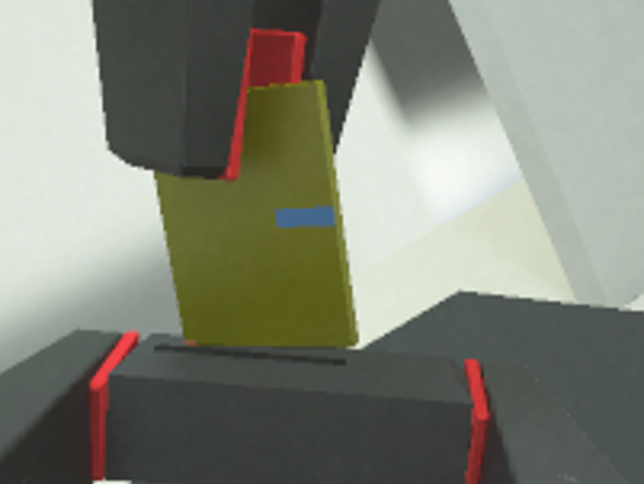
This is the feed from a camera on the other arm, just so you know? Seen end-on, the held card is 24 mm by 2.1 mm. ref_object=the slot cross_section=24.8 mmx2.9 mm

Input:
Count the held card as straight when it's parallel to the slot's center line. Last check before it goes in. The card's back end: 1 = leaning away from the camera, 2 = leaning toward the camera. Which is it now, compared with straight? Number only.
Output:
2
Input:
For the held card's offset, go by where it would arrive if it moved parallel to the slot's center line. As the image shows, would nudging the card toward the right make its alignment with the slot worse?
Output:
Yes
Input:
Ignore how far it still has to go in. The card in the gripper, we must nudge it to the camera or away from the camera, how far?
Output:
Away from the camera, 2.4 mm.
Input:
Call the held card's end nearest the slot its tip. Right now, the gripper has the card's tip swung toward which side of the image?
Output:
Right
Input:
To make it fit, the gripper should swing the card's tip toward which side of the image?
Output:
Left
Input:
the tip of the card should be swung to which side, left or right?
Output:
left
